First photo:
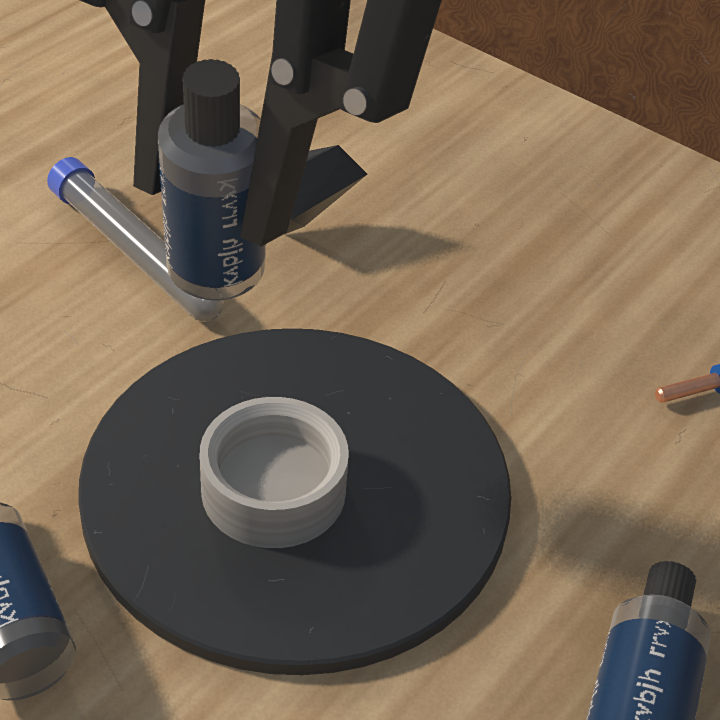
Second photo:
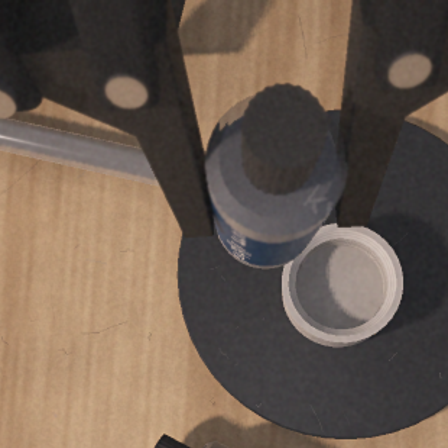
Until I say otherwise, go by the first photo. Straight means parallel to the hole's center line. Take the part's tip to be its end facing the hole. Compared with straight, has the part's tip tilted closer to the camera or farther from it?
Farther from the camera.

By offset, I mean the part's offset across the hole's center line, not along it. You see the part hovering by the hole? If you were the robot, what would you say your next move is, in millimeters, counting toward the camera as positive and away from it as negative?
+16.6 mm

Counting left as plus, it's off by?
12.3 mm

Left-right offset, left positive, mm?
12.3 mm
